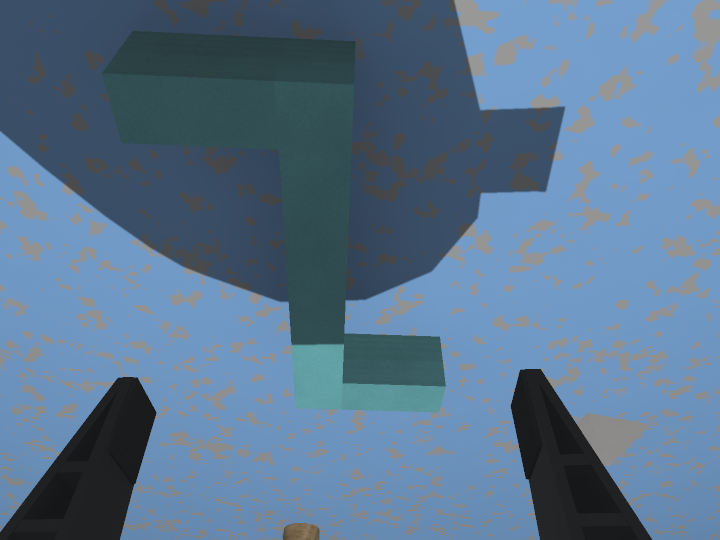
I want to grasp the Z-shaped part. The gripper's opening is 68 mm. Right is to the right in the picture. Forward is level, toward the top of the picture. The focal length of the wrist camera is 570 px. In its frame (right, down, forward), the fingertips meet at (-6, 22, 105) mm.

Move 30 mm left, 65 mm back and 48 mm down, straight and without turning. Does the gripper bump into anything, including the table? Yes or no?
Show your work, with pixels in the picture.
Path of the gripper's tip: (329, 391) to (252, 379)
Height above the table: 98 mm to 50 mm
Nothing is in the way.
Answer: No
